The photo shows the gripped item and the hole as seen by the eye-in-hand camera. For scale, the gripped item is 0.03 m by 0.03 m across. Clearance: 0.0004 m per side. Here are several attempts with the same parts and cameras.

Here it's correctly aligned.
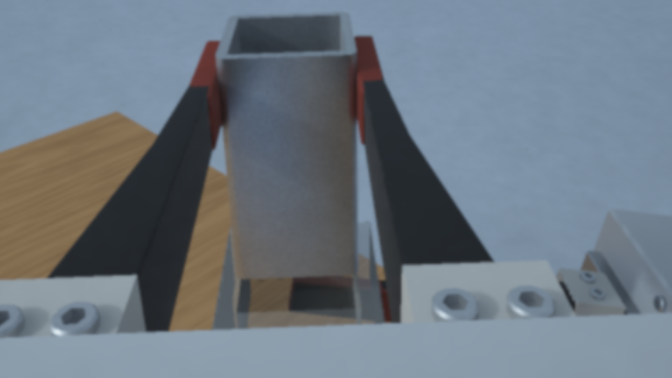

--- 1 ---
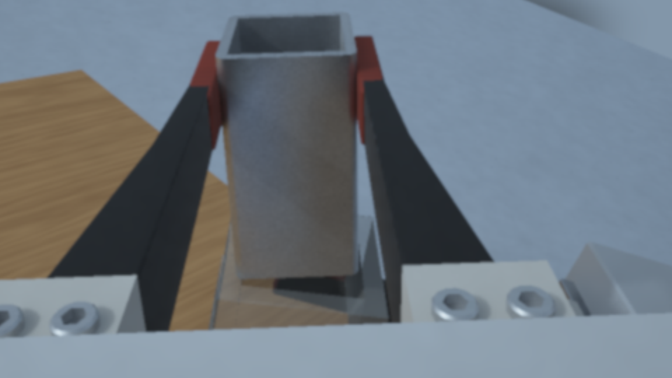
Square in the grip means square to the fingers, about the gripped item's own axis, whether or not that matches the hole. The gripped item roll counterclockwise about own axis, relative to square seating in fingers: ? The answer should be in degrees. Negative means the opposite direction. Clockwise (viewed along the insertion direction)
0
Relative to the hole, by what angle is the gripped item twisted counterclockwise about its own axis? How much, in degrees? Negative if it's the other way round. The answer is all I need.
0
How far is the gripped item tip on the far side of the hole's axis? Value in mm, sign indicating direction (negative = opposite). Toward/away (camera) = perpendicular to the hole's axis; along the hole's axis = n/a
-1

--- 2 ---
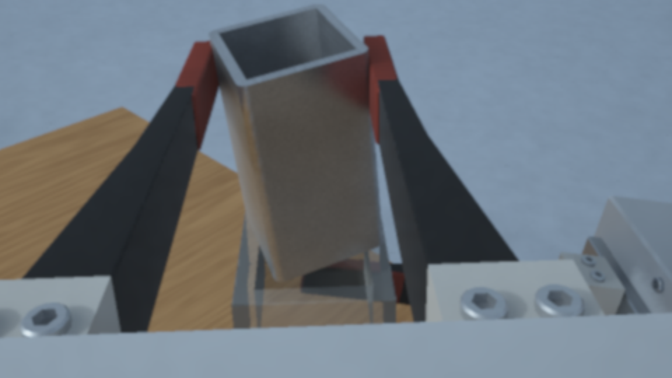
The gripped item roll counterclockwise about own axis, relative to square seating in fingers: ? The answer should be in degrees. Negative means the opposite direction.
20
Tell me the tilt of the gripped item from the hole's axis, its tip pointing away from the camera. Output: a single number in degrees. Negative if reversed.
7
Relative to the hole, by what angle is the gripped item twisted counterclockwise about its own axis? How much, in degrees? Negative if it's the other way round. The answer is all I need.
19
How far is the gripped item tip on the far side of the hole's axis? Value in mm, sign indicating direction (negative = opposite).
-3

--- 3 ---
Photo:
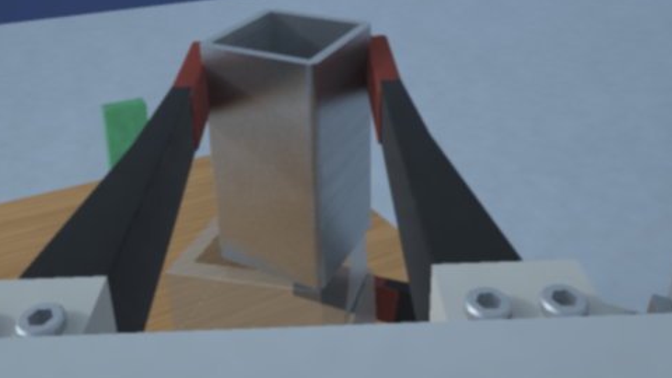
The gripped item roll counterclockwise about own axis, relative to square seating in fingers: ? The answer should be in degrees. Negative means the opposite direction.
-29
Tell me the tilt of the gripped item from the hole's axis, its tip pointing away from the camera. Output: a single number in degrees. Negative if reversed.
6
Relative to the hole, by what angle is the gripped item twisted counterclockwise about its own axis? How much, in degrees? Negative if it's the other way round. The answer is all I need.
-11
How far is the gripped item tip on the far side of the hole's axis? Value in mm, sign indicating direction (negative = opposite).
-6

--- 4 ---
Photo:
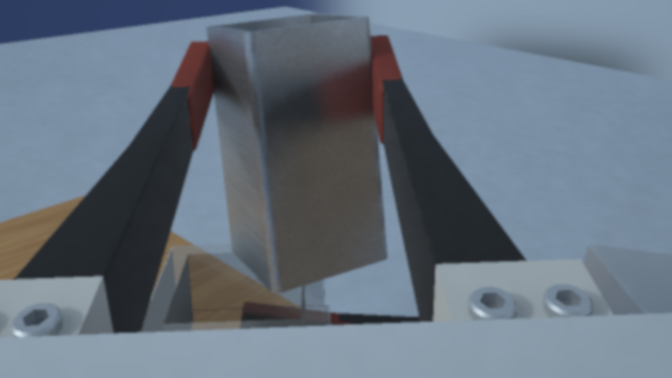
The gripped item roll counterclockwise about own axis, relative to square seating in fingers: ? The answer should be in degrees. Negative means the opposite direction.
26
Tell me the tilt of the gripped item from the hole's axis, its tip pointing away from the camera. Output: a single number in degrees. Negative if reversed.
-5
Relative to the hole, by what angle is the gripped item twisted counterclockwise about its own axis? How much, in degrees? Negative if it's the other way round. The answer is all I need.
26
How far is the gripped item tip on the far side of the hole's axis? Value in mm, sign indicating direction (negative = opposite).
0
